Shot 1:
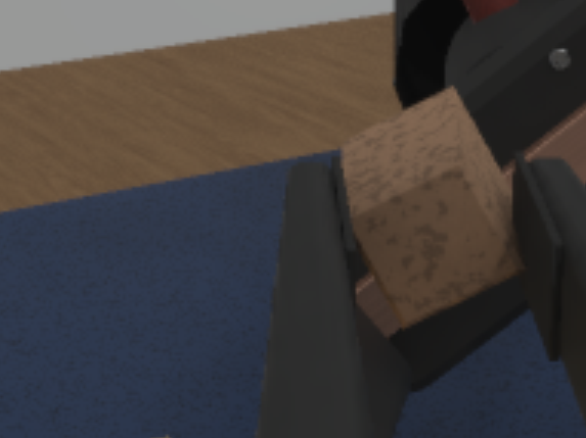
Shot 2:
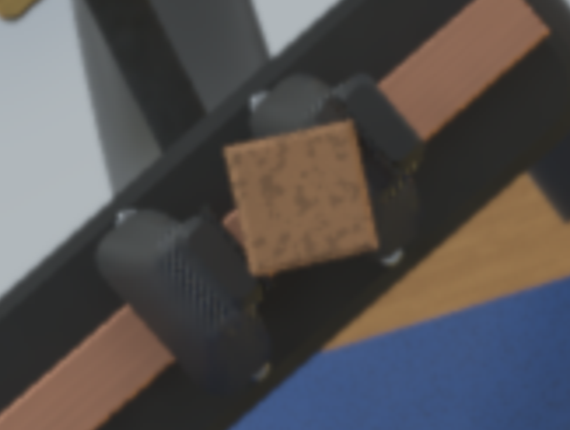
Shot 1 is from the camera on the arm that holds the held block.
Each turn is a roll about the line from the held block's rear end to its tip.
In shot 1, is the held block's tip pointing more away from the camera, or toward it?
Away
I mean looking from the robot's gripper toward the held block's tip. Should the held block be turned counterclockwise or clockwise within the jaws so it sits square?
Clockwise
